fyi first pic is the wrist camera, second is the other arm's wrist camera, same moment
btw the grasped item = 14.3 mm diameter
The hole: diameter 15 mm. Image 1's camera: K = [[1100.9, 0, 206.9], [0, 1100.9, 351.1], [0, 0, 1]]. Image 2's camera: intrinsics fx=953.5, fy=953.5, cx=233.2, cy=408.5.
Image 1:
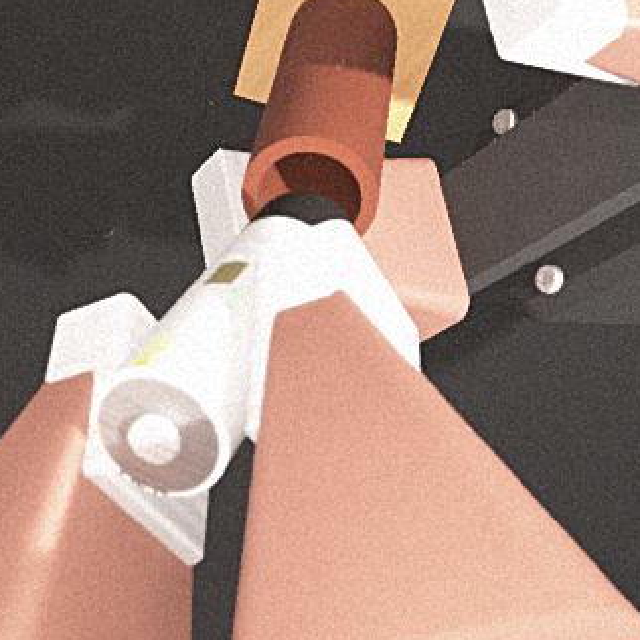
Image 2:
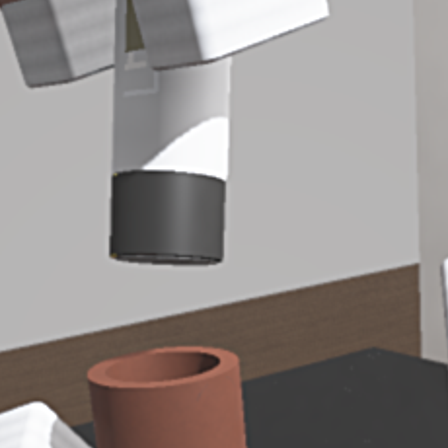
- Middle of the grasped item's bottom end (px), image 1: (304, 241)
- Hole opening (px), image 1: (309, 198)
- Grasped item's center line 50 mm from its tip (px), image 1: (156, 436)
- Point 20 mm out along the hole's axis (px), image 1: (292, 279)
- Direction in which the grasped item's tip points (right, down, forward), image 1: [0.35, -0.45, 0.82]
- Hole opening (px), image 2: (163, 365)
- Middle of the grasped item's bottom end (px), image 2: (166, 261)
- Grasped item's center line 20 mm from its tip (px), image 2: (171, 98)
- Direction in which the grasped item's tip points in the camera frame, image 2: [-0.04, 1.00, 0.08]
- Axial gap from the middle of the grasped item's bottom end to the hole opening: 13.5 mm
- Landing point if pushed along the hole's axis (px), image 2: (177, 365)
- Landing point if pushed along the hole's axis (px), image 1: (315, 188)

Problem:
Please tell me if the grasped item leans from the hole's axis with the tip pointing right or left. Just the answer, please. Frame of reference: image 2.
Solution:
Left

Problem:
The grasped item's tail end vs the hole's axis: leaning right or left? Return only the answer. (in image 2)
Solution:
Right

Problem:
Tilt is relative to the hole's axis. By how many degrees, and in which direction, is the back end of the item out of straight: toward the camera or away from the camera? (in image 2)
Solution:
12°, away from the camera

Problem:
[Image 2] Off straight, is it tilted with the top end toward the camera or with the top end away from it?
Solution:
Top away

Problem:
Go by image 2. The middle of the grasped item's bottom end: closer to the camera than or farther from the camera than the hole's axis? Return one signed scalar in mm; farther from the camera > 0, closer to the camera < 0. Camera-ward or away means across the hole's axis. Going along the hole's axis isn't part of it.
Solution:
-0.5

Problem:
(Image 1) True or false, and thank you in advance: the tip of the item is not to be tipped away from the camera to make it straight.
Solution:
True

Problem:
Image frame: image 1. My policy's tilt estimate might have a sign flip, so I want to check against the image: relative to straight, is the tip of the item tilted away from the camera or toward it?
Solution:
The tip is tilted away from the camera.

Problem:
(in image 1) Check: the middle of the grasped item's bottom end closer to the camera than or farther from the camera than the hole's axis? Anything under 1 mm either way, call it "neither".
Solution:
Closer

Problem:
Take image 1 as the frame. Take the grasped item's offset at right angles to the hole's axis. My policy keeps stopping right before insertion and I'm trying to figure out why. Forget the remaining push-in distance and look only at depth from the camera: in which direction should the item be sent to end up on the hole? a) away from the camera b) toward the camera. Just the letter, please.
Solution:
a
